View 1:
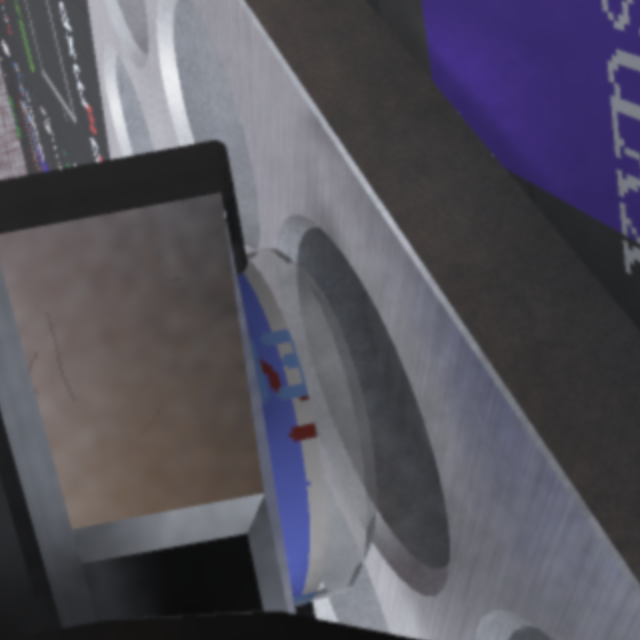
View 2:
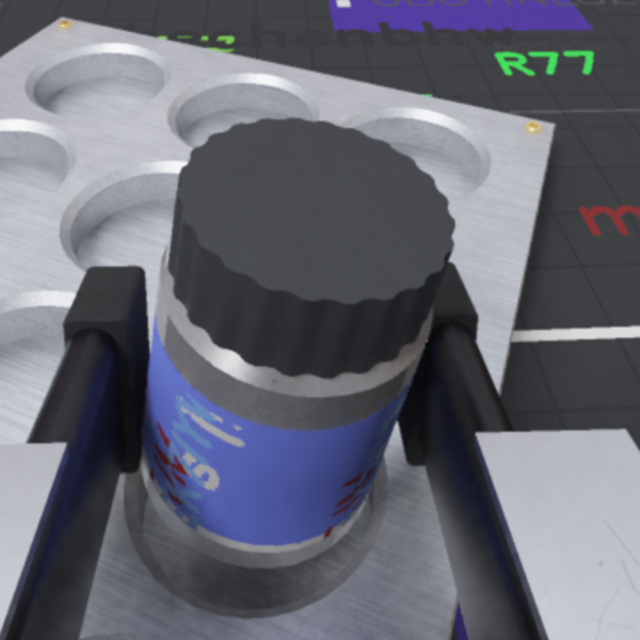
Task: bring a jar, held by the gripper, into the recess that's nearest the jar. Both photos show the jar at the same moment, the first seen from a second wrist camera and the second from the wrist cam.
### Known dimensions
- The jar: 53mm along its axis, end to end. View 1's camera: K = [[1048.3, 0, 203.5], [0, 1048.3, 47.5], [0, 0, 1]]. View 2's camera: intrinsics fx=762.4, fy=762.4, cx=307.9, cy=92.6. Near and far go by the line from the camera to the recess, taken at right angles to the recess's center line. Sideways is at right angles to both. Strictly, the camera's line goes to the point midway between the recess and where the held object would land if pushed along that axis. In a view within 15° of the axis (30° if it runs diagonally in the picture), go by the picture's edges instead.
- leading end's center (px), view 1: (311, 409)
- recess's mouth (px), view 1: (350, 396)
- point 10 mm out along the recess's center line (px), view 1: (268, 427)
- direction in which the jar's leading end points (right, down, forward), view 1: [0.96, -0.10, 0.28]
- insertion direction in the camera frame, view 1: [0.94, -0.26, 0.24]
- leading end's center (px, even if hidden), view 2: (256, 453)
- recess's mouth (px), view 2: (257, 473)
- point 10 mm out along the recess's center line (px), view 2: (256, 435)
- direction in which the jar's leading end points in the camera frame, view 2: [-0.18, 0.84, 0.51]
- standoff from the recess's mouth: 4.6 mm
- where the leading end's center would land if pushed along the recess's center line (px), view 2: (257, 470)
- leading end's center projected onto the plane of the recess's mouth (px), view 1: (349, 395)
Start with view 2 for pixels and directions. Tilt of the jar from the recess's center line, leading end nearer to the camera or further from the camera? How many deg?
0°
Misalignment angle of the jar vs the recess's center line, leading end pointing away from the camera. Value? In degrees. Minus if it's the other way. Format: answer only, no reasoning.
0
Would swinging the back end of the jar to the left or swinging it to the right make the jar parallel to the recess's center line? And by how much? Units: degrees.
9° left
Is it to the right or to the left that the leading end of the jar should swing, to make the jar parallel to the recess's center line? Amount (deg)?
9° right
